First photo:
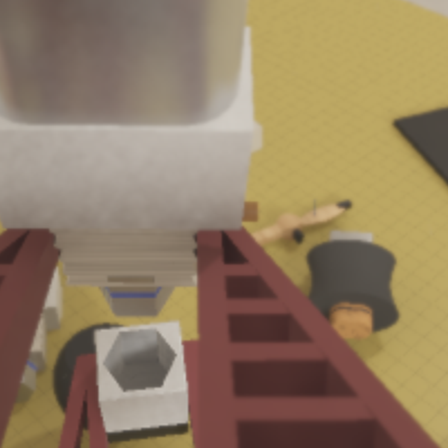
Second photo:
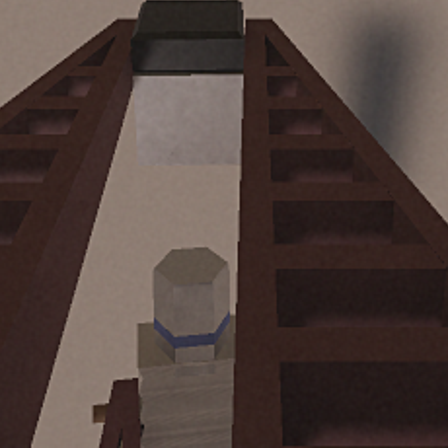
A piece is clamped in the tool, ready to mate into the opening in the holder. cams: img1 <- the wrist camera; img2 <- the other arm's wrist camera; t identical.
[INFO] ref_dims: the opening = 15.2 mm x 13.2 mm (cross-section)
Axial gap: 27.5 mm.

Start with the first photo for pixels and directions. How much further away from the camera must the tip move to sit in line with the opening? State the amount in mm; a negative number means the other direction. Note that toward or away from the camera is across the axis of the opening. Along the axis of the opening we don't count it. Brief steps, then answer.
The first photo: tip at (137,285), opening at (140,359)
The second photo: tip at (191,265), opening at (193,141)
Let g be the gap along the axis, d the offset away from the first photo's camera, and s the offset to the right in the first photo
s ≈ 1.3 mm
In the first photo it looks 12.9 mm out along the axis: 0.44 g + 0.9 d - 0.01 s = 12.9
In the second photo it looks 22.9 mm out along the axis: 0.85 g - 0.52 d - 0.05 s = 22.9
Solving: g = 27.6 mm, d = 0.9 mm
Answer: -0.9
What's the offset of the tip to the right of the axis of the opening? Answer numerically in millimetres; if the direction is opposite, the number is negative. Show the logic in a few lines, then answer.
Tip at (137,285), opening at (140,359)
Gap along the axis ≈ 27.5 mm
Pushed straight in, it lands at (145,353)
Its miss has a component of 6.3 px to the right
Scale that way ≈ 4.92 px/mm
Offset = 6.3 / 4.92 = 1.3 mm
Answer: 1.3
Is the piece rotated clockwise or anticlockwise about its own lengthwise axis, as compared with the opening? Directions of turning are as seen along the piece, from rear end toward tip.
Clockwise
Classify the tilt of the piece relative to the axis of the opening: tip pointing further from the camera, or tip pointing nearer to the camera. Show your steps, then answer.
If it were straight, the piece would be seen about 30° from end-on
It's seen about 22° from end-on
Its rear end leans 30 - 22 = 8° nearer to the camera, so its tip points further from the camera
Answer: Further
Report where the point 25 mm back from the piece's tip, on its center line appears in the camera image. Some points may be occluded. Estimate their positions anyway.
(130,224)
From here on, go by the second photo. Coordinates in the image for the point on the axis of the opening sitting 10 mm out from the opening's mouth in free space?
(195,189)
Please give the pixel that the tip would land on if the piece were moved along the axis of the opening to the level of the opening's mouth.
(186,138)
